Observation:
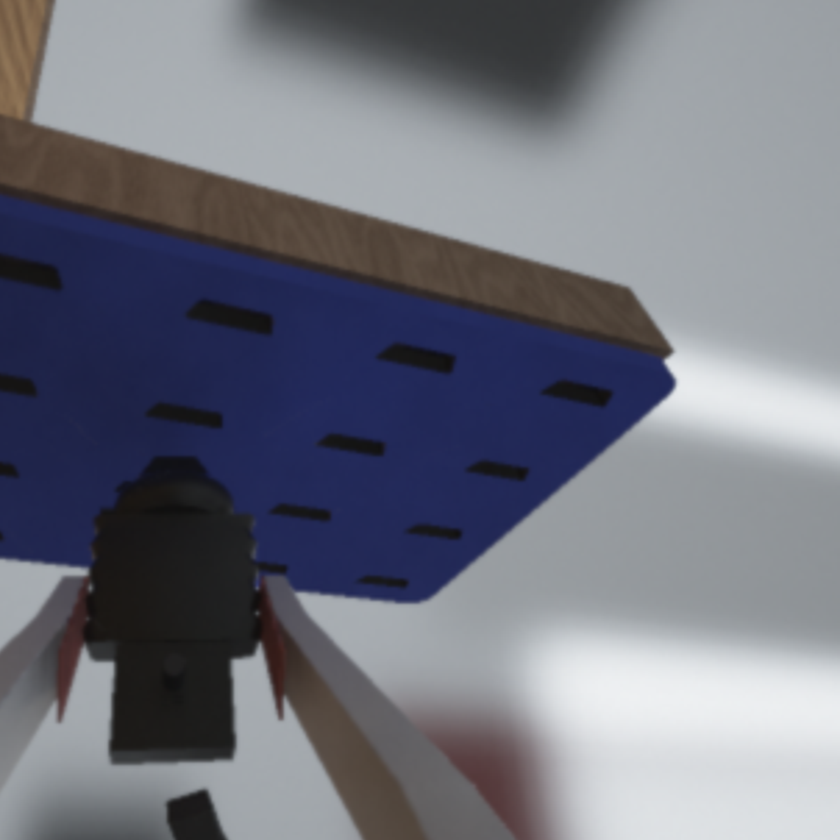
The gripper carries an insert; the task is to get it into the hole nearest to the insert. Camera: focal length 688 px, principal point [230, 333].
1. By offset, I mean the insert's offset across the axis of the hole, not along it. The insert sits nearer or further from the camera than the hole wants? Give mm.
Further, 6 mm.
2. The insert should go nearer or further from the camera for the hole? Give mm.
Nearer, 6 mm.
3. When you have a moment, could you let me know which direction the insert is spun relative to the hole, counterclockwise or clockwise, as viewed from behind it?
Counterclockwise
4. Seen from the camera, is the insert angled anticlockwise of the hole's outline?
Yes
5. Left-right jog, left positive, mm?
-3 mm
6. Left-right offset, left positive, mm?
3 mm
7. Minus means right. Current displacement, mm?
3 mm
